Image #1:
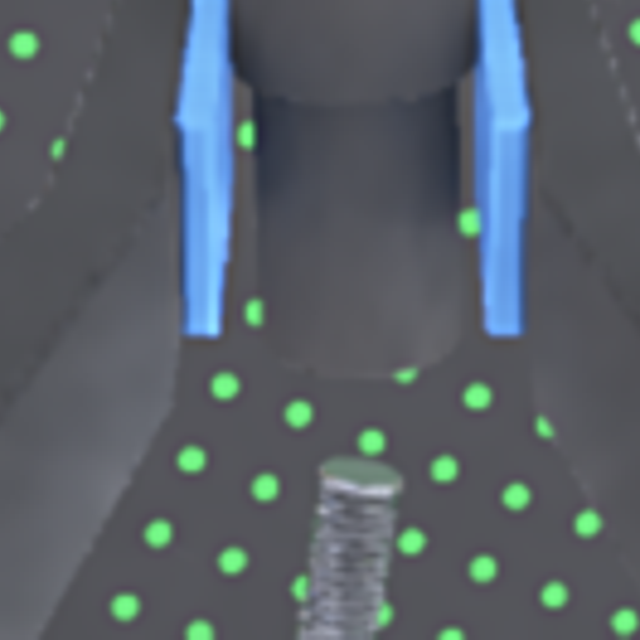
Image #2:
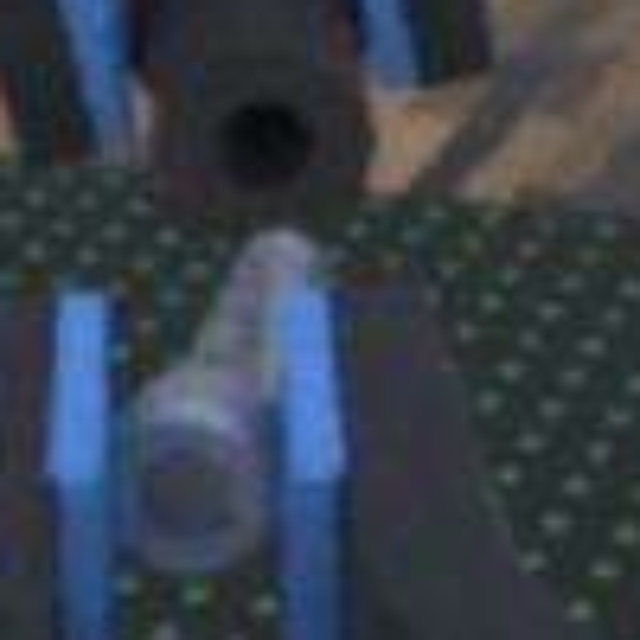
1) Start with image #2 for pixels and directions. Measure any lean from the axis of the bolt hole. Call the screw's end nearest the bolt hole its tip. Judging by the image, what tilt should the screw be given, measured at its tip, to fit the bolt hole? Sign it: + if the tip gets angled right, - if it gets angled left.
-11°

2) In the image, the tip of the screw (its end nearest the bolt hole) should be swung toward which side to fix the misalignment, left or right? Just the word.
left

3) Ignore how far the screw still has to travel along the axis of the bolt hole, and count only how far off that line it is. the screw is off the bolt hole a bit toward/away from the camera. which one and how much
away, 3.1 mm

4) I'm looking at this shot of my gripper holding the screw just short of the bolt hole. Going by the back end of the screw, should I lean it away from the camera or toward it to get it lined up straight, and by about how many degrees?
Away from the camera, 8°

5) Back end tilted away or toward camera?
toward

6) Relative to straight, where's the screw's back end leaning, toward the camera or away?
It's leaning toward the camera.
